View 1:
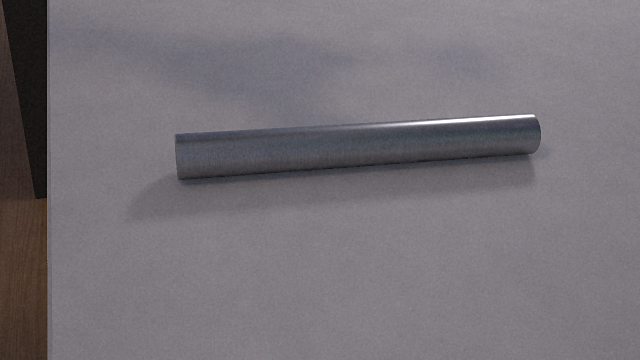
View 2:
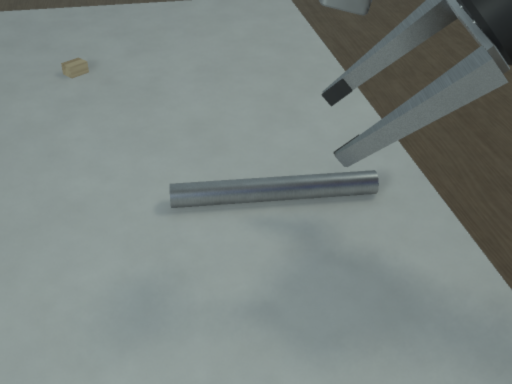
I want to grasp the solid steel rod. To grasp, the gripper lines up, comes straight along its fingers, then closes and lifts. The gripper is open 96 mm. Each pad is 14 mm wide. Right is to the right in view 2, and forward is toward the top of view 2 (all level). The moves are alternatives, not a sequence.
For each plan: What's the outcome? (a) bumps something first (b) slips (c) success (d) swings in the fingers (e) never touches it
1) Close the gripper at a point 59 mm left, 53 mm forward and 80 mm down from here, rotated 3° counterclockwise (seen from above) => b
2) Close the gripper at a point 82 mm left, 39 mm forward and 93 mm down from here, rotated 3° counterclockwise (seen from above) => d
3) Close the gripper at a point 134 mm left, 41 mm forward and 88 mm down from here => d
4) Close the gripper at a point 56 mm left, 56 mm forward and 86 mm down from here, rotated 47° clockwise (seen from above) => b
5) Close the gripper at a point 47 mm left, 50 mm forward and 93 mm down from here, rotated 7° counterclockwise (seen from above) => c
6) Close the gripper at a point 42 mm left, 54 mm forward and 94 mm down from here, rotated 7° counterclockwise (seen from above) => c
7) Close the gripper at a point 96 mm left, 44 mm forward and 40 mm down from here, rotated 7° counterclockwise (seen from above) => e
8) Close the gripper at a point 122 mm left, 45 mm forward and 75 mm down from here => e
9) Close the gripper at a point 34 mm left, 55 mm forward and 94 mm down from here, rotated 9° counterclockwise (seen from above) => c
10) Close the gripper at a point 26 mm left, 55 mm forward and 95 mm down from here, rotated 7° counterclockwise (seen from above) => c
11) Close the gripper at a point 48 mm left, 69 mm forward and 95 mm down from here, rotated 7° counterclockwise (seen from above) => c
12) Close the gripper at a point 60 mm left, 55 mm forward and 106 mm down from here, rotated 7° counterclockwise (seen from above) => a
